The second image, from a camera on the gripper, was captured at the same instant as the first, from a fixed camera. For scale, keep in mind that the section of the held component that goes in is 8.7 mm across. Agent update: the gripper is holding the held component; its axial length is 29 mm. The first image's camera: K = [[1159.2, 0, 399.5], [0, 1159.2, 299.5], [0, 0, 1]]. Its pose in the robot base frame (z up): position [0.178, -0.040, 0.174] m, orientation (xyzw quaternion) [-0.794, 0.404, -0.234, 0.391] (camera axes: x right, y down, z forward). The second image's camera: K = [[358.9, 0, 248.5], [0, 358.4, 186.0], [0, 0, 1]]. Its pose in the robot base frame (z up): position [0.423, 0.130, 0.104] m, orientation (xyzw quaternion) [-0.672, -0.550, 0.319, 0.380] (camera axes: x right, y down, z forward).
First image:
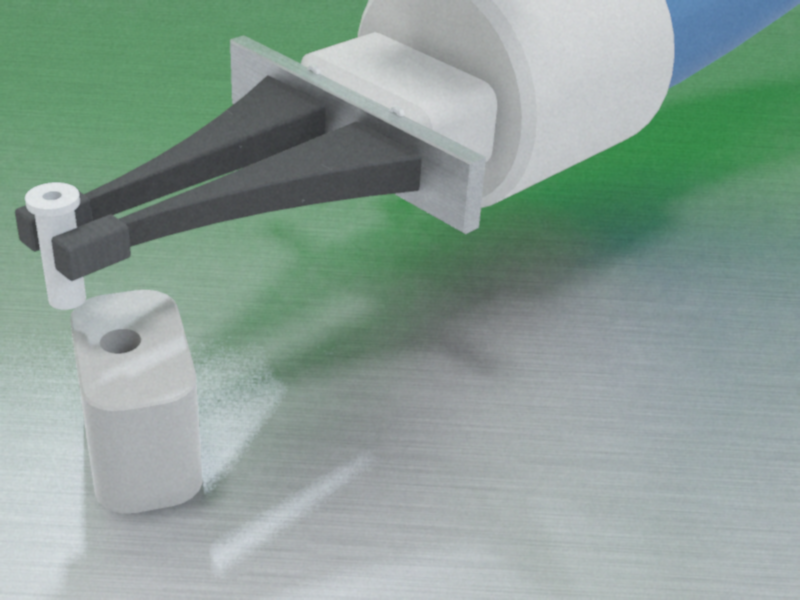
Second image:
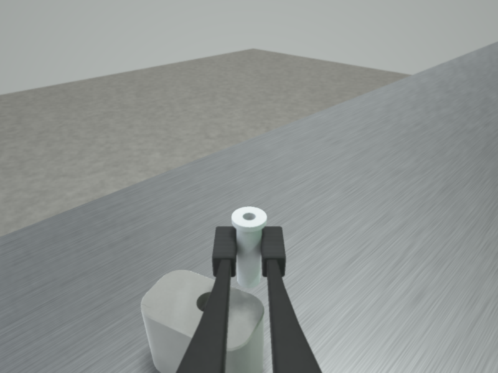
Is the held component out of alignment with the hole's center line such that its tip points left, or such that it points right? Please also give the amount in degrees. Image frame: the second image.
left, 1°
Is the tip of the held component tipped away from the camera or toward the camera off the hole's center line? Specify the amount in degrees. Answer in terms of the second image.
0°
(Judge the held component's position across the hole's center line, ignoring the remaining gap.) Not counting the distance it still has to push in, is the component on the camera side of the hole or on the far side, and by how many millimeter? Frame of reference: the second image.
On the far side, 3.4 mm.
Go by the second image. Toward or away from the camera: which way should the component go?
Toward the camera
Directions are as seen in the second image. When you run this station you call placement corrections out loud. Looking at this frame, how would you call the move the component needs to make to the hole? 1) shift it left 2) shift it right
1
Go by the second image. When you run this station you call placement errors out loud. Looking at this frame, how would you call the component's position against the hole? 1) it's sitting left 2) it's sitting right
2
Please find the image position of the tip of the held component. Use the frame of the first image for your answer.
(67,299)
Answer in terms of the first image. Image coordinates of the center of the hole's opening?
(120,341)
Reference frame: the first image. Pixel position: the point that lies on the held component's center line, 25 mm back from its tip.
(54,210)
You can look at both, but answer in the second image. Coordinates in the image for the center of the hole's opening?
(209,301)
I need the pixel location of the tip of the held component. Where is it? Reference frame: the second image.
(248,279)
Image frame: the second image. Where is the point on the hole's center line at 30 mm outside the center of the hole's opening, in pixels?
(203,238)
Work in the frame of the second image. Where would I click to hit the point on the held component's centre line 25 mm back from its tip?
(249,225)
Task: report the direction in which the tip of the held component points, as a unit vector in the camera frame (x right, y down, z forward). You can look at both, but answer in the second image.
[-0.01, 0.86, 0.51]
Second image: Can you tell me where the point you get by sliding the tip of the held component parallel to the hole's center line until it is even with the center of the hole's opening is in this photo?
(248,292)
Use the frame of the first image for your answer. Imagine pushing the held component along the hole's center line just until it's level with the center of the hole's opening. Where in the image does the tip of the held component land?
(70,320)
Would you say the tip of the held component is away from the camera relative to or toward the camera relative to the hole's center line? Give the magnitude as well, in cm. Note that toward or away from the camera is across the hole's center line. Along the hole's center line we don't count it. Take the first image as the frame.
away, 1.07 cm
